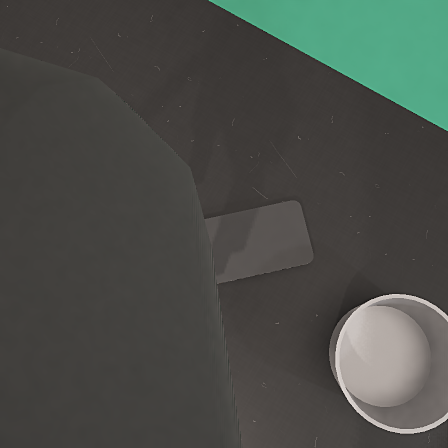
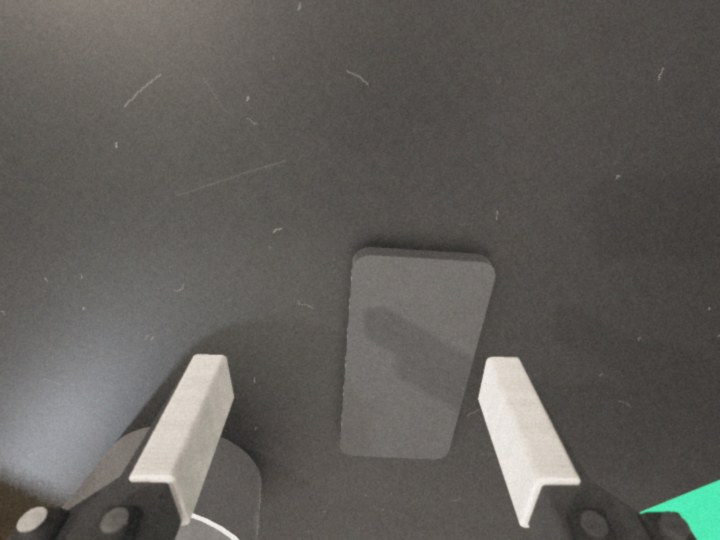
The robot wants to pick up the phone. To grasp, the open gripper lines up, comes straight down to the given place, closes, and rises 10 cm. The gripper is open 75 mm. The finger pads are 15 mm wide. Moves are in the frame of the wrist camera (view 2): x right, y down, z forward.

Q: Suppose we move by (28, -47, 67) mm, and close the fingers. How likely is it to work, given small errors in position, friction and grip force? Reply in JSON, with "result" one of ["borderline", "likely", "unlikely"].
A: {"result": "unlikely"}
